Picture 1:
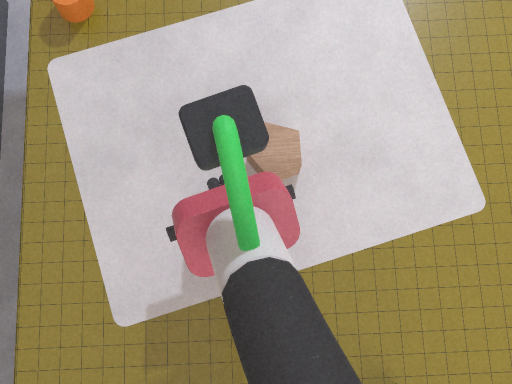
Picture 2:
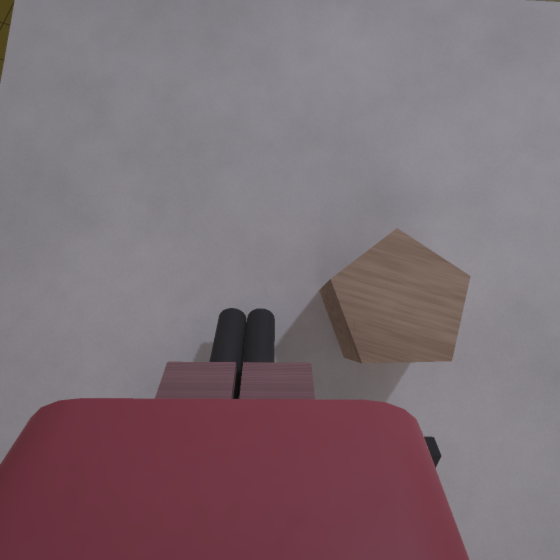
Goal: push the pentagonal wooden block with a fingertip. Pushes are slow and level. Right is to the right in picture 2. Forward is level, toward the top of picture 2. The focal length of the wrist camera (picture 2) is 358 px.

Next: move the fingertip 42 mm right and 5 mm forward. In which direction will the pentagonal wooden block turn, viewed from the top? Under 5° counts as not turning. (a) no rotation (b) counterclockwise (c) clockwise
a

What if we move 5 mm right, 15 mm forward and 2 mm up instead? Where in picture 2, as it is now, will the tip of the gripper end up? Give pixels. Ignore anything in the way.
[259, 281]

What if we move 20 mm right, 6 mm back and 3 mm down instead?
[298, 336]
